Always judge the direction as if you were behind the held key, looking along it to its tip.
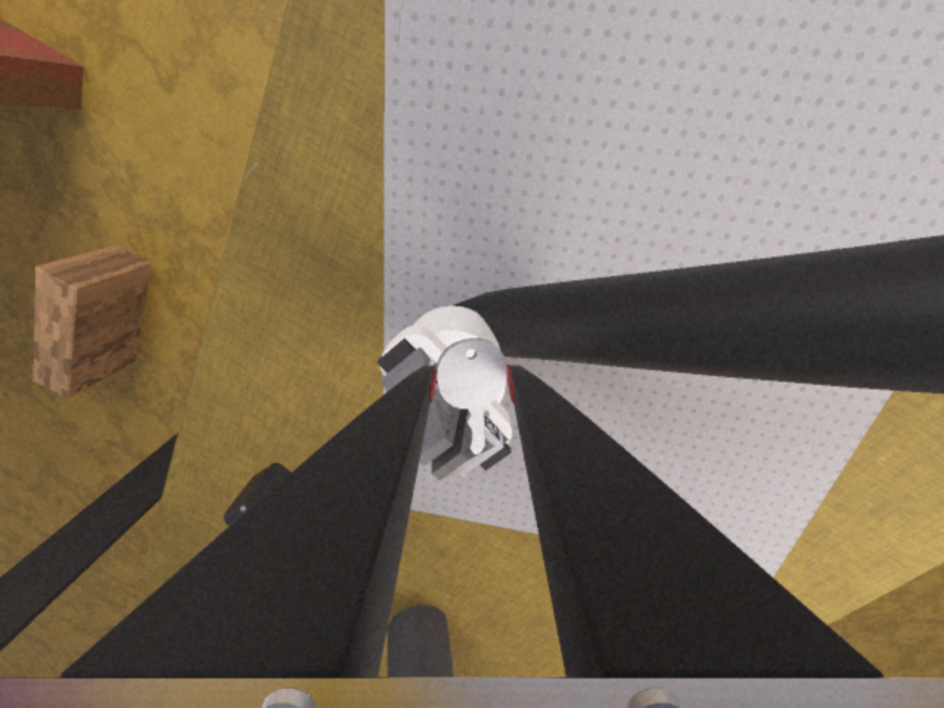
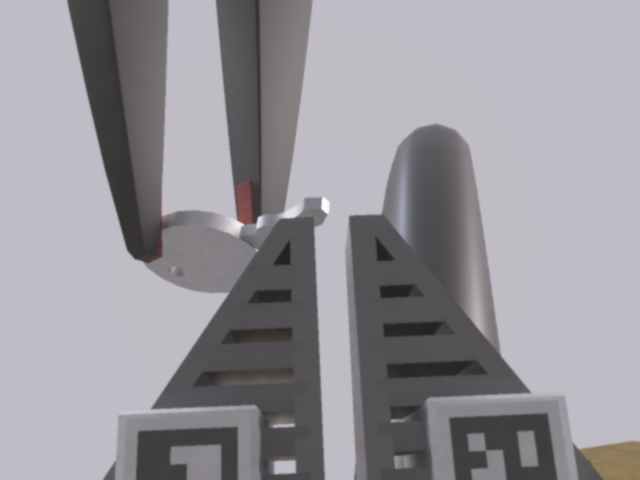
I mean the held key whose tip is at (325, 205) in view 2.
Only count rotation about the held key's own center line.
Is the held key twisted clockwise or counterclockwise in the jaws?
counterclockwise
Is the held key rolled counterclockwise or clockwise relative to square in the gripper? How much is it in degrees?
16 degrees counterclockwise
